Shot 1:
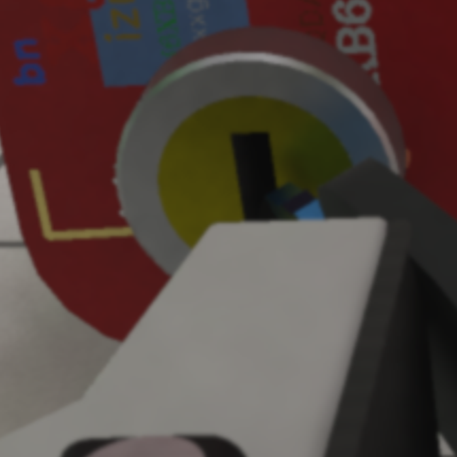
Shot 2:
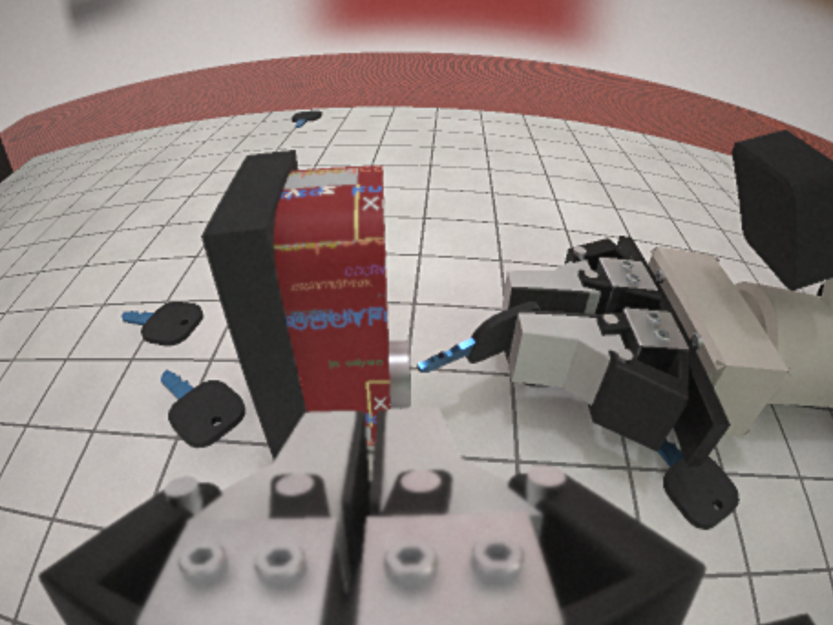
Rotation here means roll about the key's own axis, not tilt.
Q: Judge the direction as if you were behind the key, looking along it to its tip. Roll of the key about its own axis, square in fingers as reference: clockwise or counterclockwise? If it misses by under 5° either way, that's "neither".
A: counterclockwise
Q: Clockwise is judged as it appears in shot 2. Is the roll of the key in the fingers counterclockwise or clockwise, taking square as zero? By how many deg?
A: clockwise, 19°
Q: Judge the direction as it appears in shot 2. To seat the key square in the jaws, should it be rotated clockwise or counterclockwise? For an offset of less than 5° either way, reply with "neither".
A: counterclockwise
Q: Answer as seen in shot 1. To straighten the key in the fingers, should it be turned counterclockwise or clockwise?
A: clockwise
